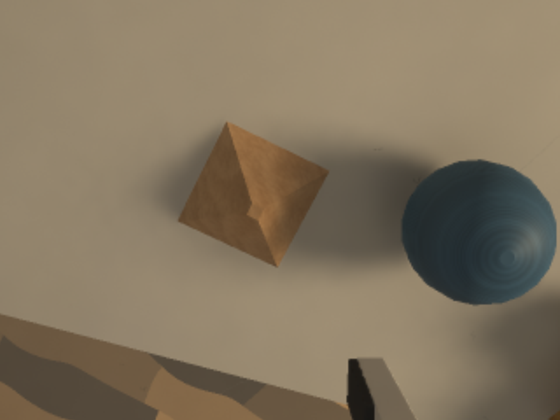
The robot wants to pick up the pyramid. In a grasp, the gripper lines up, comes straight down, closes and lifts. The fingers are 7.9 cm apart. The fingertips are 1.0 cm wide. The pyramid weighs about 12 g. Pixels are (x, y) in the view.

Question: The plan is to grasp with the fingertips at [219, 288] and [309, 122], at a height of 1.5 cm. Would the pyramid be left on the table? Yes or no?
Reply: Yes
